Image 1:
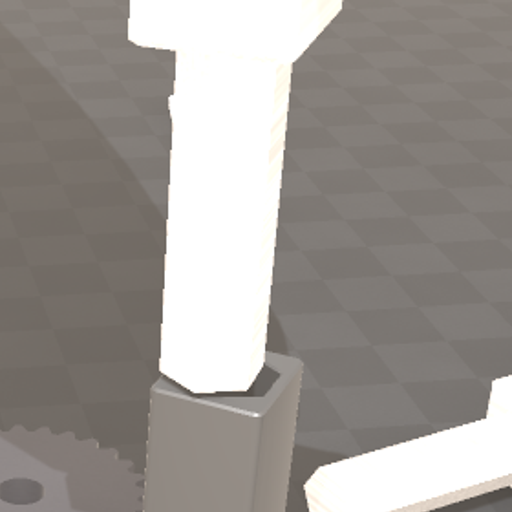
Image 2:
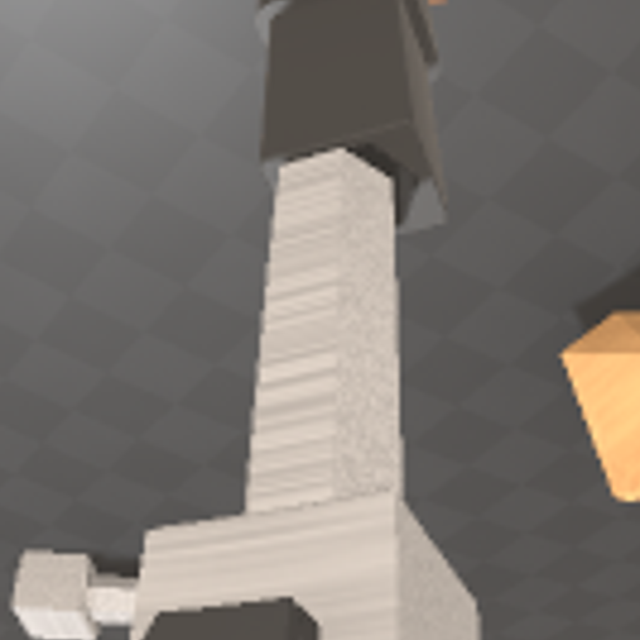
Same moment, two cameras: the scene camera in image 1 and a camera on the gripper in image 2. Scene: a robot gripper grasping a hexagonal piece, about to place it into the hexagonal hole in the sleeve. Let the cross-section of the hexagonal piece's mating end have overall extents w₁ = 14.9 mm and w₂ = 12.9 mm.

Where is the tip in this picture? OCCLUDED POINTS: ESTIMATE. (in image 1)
[211, 368]

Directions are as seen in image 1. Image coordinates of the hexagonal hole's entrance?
[228, 373]

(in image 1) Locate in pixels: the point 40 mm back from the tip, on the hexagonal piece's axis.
[231, 98]

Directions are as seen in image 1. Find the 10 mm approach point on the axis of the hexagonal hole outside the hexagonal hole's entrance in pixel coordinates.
[234, 310]

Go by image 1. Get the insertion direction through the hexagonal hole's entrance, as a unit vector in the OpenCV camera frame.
[0.01, 0.86, 0.52]

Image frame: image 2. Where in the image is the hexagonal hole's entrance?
[356, 194]

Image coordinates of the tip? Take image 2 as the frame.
[332, 196]

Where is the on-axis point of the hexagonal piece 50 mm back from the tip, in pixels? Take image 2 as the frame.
[318, 577]

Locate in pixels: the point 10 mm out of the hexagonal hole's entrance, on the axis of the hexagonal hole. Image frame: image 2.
[358, 251]

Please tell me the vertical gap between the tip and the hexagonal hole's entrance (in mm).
1.5 mm

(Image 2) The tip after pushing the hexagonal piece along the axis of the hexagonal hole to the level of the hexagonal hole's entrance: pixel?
[332, 188]

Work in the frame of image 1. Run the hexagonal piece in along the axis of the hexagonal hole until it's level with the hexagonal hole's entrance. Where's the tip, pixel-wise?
[210, 377]

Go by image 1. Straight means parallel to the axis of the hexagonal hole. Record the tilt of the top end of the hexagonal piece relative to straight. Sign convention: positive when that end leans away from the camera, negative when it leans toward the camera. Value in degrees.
-2.0°

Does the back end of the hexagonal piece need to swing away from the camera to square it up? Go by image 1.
Yes

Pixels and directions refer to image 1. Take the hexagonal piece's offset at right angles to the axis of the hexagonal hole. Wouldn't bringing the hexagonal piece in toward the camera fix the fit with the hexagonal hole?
No

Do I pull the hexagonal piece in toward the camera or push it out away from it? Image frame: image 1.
Push it out away from the camera, 1.7 mm.

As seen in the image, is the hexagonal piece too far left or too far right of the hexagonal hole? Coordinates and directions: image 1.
Too far left

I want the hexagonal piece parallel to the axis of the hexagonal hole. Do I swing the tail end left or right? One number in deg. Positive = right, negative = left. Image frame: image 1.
0.7

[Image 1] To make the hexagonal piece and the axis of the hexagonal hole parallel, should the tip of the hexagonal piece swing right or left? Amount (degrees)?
Left, 0.7 deg

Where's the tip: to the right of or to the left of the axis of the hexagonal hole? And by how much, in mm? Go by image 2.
Left, 2.8 mm

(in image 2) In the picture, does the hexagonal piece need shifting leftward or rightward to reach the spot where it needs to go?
It needs shifting rightward.
